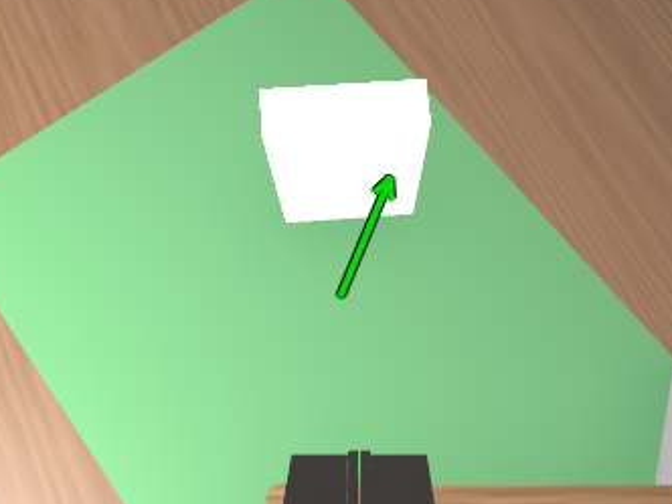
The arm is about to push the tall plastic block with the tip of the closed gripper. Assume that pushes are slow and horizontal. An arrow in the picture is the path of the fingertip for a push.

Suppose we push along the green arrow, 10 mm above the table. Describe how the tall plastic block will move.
It slides, and turns counterclockwise by about 35° (seen from above).
